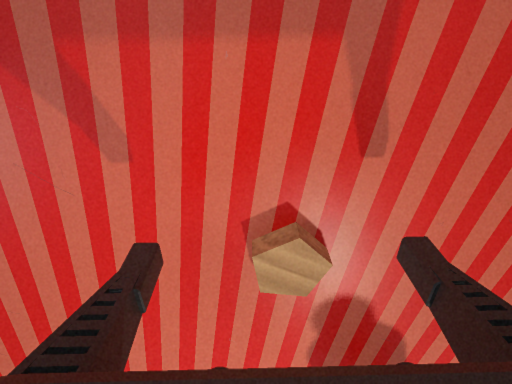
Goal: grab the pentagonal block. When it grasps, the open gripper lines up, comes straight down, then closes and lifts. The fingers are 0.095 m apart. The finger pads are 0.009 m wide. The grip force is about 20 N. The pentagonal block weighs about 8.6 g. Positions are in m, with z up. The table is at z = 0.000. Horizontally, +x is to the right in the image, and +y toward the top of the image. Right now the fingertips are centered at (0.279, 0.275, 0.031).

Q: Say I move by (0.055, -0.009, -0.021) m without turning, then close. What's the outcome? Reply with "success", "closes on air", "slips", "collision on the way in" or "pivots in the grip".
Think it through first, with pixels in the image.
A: Open fingertips: (290, 236) and (487, 232)
Their height above the table: 0.010 m
Way in: a finger hits the pentagonal block at (271, 248).
Answer: collision on the way in
